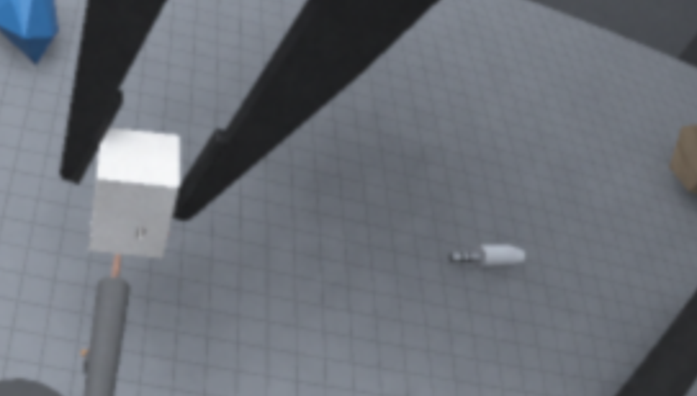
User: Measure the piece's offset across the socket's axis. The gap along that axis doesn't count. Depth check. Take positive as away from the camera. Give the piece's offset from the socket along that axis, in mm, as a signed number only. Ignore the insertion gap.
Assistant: -8
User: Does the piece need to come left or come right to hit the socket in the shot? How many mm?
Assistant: Right, 5 mm
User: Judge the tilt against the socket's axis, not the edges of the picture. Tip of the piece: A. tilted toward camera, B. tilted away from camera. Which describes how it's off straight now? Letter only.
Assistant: B
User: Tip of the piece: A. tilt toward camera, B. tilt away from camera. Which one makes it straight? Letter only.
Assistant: A
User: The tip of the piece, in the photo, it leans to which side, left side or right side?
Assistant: right
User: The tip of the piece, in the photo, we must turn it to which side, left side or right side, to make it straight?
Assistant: left
